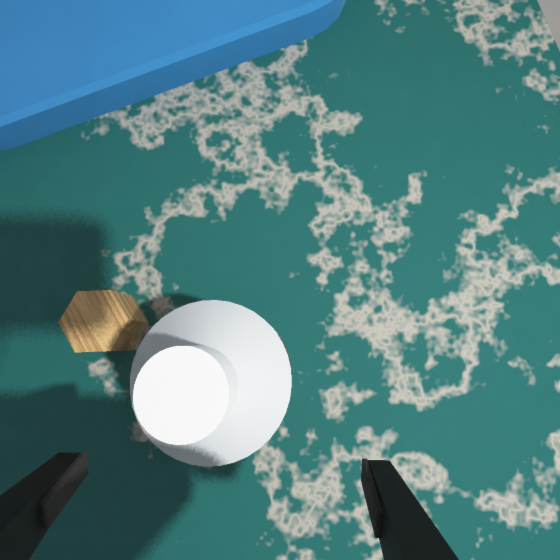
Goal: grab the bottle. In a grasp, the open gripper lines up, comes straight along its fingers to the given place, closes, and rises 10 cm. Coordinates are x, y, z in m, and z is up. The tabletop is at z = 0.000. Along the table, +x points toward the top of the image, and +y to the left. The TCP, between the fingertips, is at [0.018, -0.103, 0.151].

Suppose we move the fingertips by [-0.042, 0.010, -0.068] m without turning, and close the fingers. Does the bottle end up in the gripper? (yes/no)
no
